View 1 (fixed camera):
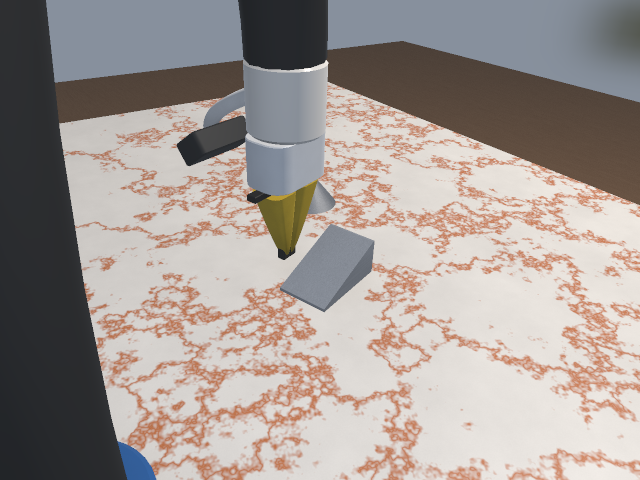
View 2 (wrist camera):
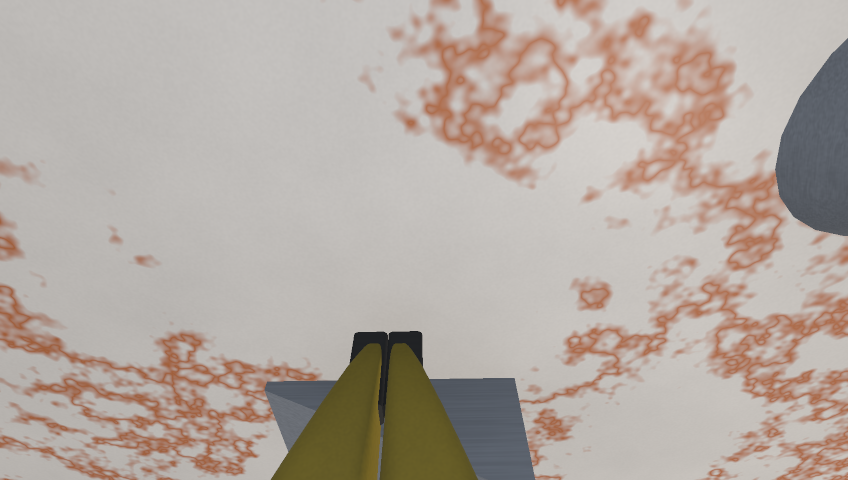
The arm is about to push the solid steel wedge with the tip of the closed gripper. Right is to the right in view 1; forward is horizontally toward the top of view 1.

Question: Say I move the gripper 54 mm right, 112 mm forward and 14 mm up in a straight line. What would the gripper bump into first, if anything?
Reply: Nothing
